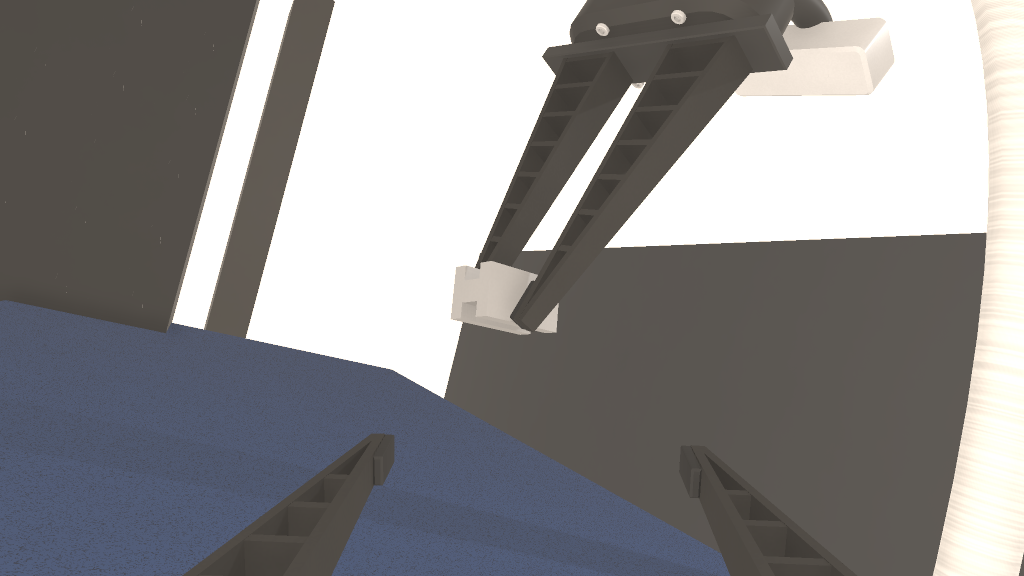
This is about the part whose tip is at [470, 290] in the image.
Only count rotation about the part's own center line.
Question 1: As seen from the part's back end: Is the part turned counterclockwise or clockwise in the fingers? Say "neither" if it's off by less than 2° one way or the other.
clockwise
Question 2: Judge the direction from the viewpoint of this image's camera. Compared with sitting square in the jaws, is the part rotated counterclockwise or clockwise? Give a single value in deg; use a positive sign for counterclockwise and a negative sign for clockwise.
13
